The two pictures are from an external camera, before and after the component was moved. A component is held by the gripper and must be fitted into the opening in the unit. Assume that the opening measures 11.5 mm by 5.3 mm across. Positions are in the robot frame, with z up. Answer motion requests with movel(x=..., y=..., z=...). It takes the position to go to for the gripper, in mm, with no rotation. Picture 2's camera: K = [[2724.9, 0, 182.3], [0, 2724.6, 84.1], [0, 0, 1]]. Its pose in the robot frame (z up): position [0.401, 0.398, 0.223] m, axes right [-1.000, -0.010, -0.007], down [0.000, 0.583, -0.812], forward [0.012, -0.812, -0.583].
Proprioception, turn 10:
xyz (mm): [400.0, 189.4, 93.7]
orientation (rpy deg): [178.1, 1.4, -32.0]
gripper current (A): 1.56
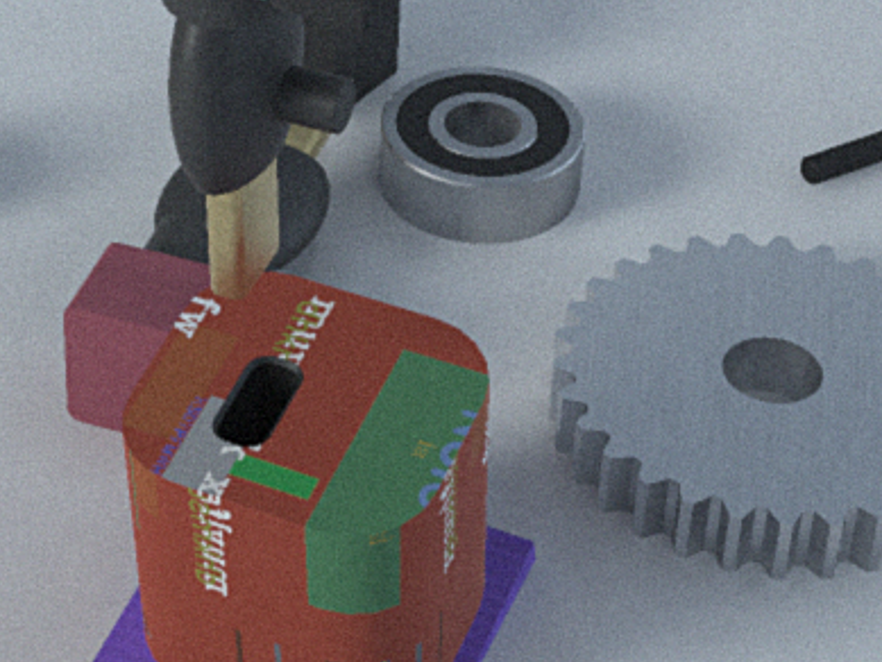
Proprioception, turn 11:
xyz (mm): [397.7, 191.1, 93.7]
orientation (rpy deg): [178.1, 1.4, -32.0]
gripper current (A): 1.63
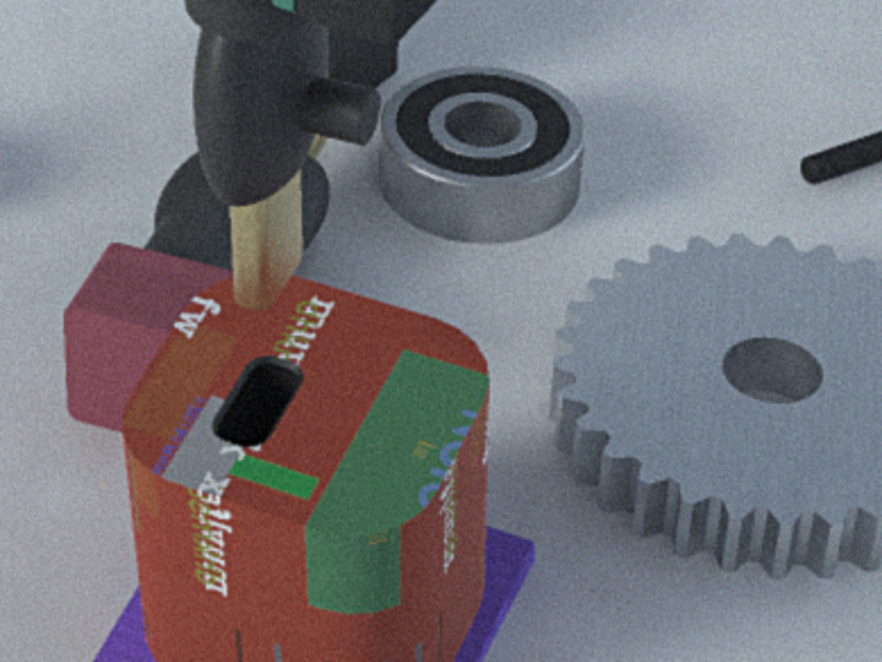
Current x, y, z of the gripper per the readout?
[397.7, 191.1, 93.7]
